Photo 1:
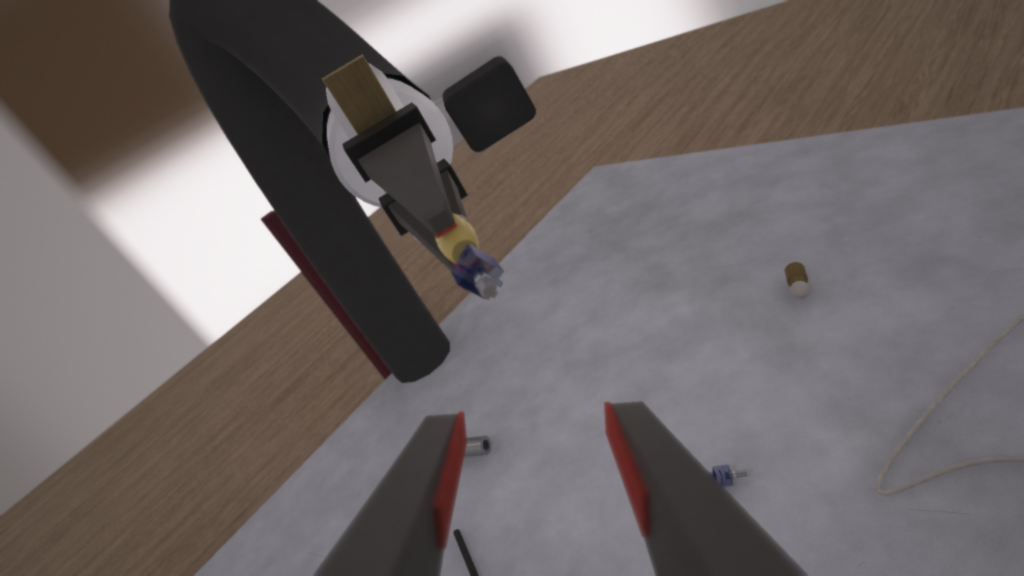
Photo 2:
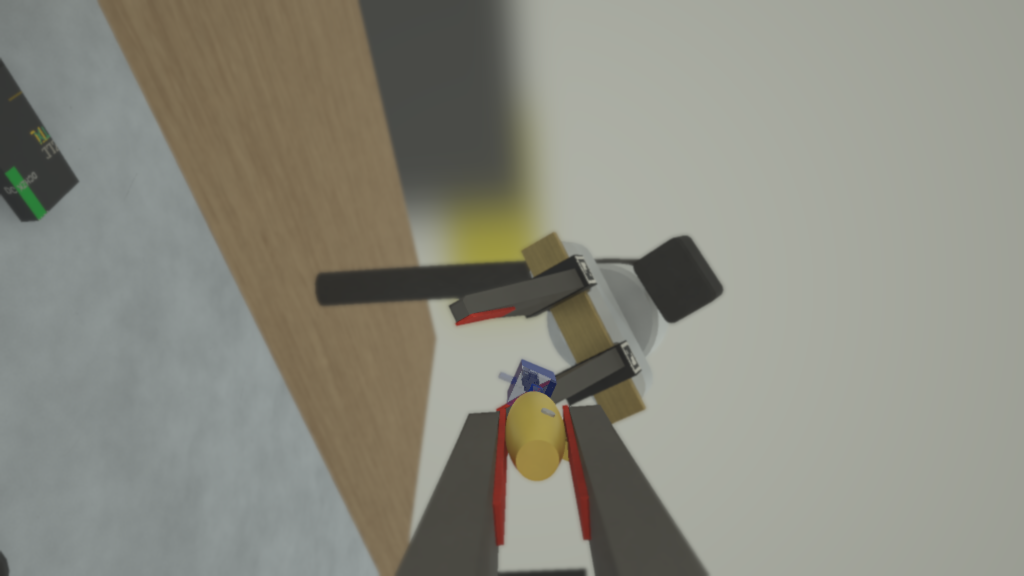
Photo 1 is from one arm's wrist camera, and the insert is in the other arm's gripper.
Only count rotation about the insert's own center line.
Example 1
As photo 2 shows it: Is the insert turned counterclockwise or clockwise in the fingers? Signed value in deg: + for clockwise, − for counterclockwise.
27.4
